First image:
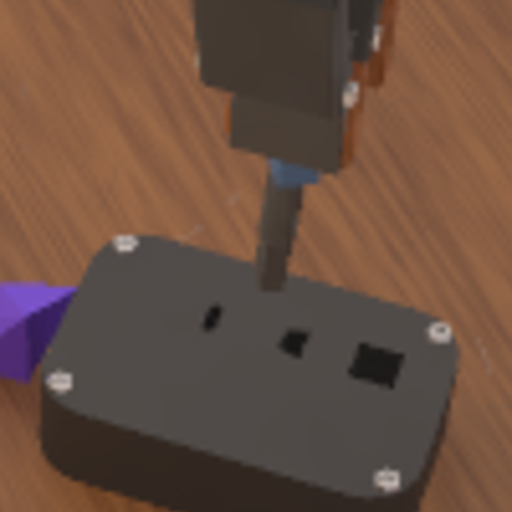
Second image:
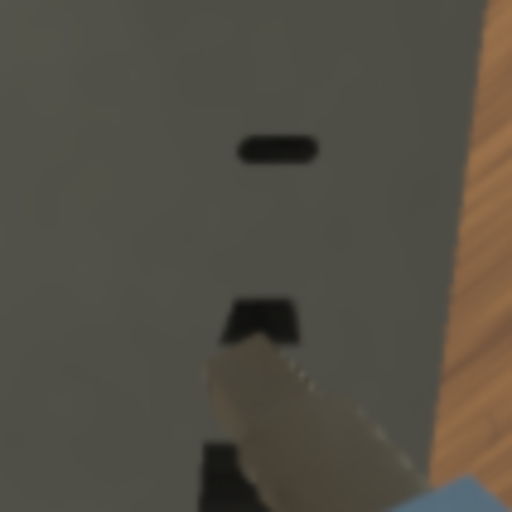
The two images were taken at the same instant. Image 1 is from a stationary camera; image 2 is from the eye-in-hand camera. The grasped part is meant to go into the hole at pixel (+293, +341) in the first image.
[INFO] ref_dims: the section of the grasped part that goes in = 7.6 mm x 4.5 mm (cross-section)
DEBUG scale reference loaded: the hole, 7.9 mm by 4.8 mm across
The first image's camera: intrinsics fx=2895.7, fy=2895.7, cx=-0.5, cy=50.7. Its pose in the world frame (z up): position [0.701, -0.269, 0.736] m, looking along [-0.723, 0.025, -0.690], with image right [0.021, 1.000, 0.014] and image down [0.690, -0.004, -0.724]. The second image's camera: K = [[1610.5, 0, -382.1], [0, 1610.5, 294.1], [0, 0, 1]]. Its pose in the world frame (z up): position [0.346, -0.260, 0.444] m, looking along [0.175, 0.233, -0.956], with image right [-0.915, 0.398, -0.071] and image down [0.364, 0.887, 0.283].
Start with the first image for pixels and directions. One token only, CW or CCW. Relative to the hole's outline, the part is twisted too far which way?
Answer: CCW
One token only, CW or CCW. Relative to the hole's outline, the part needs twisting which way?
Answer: CW
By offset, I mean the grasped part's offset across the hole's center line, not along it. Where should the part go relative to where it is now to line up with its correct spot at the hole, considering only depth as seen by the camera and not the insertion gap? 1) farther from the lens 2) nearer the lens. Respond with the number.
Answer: 1
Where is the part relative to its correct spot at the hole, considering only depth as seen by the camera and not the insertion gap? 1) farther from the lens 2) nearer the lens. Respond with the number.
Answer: 2
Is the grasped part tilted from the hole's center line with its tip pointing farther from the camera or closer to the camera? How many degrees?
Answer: 0°
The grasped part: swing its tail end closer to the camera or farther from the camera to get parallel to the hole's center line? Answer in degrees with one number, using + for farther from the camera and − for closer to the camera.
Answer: 0
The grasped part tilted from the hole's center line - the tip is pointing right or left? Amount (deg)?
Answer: Left, 3°
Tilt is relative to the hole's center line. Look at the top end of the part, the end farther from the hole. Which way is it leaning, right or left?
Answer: Right
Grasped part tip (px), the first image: (266, 279)
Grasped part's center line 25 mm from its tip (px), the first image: (283, 192)
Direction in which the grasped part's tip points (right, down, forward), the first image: [-0.06, 0.71, 0.70]
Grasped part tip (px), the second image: (242, 368)
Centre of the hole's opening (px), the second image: (262, 322)
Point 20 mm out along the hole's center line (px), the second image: (334, 391)
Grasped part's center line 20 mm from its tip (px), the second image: (329, 474)
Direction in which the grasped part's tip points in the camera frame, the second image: [0.06, -0.33, 0.94]
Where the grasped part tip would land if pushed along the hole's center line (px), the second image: (158, 276)
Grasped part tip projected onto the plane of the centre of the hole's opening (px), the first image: (256, 371)
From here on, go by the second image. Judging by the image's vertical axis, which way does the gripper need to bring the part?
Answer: Down
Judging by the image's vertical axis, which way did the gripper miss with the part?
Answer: Up
